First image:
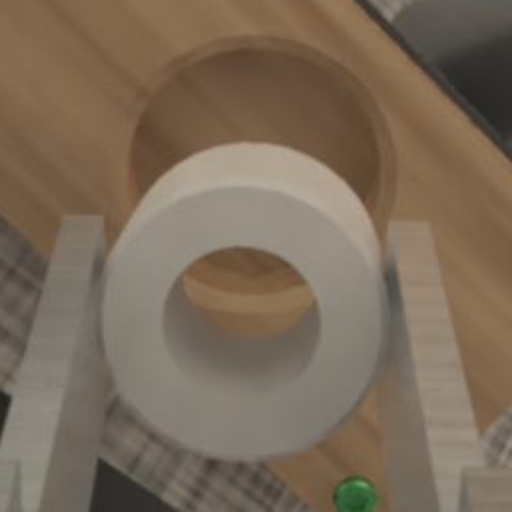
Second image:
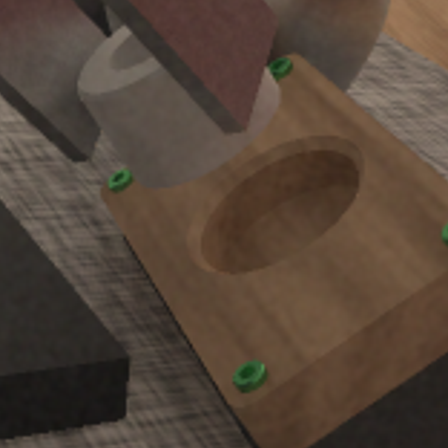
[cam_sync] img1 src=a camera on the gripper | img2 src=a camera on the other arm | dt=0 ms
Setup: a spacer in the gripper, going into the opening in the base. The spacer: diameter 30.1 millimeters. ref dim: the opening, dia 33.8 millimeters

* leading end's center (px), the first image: (251, 270)
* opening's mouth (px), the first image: (253, 177)
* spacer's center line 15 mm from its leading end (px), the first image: (243, 309)
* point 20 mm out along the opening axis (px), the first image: (253, 219)
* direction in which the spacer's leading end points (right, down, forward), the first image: [0.04, -0.14, 0.99]
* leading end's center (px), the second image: (206, 132)
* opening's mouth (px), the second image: (273, 202)
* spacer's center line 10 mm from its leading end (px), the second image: (177, 87)
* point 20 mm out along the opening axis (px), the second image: (224, 121)
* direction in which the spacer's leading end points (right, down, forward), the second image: [0.51, 0.68, 0.52]
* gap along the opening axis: 22.2 mm
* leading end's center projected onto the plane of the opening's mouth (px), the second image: (262, 223)
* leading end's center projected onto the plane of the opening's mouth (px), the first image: (251, 217)

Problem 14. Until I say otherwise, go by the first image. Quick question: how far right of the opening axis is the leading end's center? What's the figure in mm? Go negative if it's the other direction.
-0.3

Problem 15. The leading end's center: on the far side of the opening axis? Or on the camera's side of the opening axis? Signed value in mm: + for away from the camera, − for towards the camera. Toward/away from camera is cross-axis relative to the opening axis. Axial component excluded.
5.5

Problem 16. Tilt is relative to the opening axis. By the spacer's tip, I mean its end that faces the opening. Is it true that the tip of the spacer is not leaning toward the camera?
Yes

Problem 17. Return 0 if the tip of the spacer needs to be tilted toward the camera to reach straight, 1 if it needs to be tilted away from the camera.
0

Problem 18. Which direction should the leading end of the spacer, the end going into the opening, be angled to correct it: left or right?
left

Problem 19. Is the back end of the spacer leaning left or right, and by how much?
Left, 3°

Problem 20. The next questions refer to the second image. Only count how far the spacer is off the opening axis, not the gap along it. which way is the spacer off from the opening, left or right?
left

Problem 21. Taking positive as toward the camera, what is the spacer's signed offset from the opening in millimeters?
+4.0 mm
